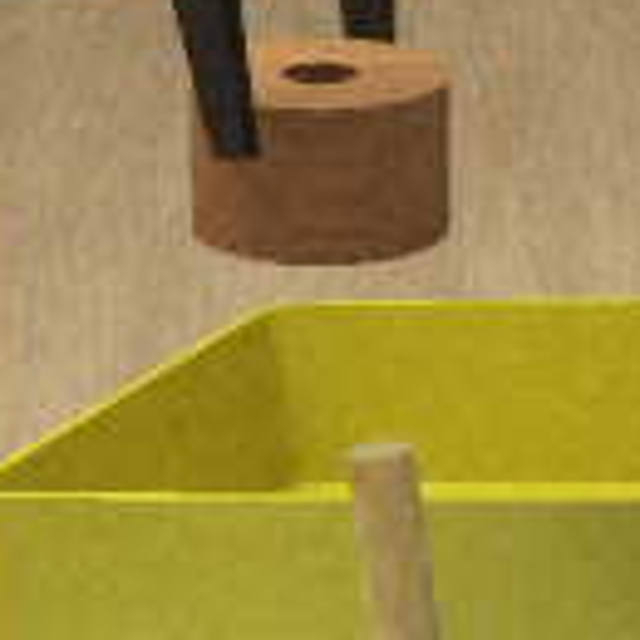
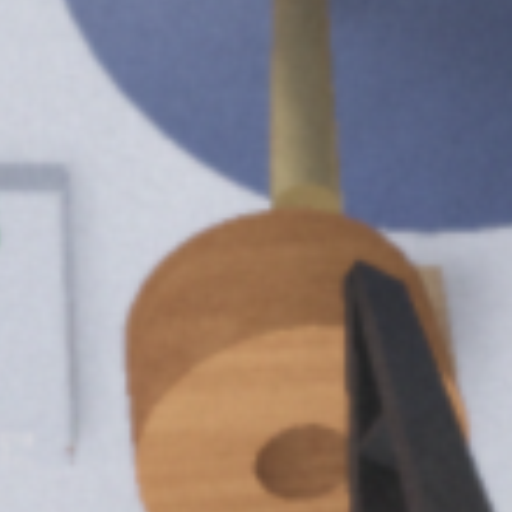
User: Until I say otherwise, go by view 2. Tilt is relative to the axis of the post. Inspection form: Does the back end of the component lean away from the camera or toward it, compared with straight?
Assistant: The back end leans 4.6° away from the camera.

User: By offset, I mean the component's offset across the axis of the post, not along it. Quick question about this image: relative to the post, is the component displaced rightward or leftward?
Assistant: It's displaced leftward.

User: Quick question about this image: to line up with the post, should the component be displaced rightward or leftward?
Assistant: It should be displaced rightward.

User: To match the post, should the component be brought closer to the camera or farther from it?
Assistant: Farther

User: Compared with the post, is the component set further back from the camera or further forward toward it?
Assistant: Further forward

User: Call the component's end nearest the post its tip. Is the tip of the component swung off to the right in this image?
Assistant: No.
